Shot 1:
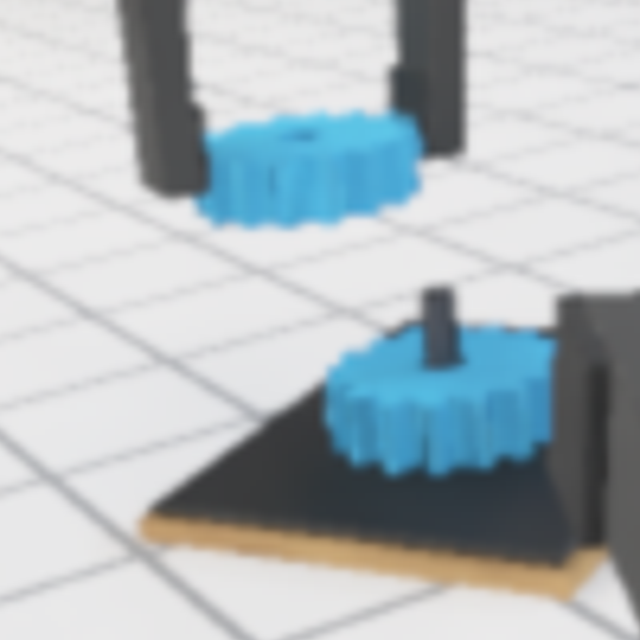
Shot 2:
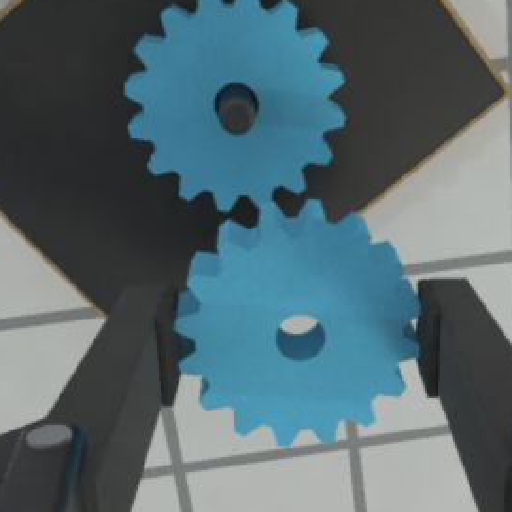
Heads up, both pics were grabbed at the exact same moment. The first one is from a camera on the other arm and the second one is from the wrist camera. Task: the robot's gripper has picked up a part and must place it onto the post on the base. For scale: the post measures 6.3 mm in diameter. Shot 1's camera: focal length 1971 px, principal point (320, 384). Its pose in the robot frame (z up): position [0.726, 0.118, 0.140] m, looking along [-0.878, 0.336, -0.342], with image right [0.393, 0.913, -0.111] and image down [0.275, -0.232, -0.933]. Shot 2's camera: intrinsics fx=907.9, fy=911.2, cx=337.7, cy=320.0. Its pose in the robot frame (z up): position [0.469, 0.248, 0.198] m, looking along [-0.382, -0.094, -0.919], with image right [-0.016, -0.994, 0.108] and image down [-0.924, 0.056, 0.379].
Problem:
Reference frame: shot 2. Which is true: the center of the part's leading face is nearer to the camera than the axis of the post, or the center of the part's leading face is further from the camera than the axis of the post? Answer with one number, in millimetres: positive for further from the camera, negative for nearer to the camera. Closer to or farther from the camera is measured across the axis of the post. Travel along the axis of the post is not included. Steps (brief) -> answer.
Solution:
Shot 2: leading end at (296, 312), post at (236, 117)
Shot 1: leading end at (307, 199), post at (436, 288)
Let g be the gap along the axis, d the offset away from shot 2's camera, and s the offset to the right in shot 2
s ≈ 5.8 mm
In shot 2 it looks 33.1 mm out along the axis: 0.17 g + 0.98 d - 0.11 s = 33.1
In shot 1 it looks 17.7 mm out along the axis: 0.95 g + 0.26 d - 0.15 s = 17.7
Solving: g = 10.6 mm, d = 32.6 mm
Answer: 32.6
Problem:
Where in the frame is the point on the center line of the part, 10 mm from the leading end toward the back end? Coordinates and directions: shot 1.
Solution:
(302, 144)
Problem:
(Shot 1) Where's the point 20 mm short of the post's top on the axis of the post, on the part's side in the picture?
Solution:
(425, 171)
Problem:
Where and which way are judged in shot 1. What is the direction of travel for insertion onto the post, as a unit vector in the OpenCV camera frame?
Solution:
[0.11, 0.93, 0.34]
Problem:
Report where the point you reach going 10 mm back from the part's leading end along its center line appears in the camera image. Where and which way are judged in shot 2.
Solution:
(299, 334)
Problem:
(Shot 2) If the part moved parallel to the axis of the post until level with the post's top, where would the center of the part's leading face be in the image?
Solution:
(293, 291)
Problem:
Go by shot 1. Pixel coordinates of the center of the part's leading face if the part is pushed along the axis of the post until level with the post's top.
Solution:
(314, 256)
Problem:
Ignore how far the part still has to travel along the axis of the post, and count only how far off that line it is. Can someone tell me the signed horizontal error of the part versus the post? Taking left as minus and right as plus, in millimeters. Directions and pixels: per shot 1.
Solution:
-20.3 mm
